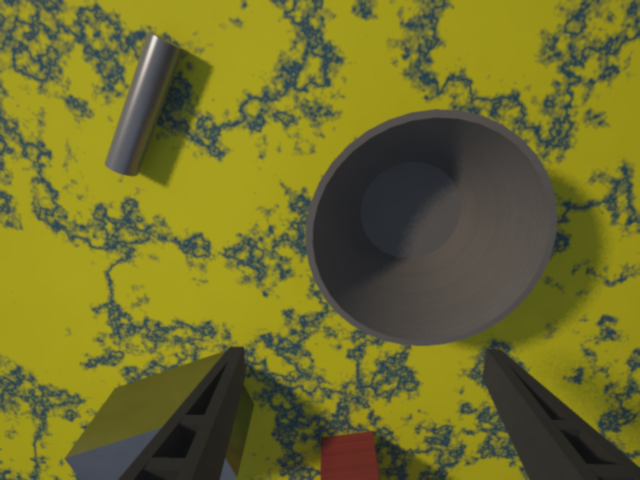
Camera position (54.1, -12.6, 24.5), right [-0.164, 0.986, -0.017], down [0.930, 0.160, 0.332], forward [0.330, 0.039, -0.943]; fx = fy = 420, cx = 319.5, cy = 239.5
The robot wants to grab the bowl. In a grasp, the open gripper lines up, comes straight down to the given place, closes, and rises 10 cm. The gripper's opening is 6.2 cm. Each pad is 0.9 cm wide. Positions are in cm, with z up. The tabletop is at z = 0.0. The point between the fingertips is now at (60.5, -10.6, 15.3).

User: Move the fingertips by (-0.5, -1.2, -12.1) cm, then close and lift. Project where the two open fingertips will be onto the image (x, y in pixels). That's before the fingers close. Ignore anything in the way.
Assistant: (265, 211) and (383, 212)

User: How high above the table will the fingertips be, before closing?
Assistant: 3.2 cm

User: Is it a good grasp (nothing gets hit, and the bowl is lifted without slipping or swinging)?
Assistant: No
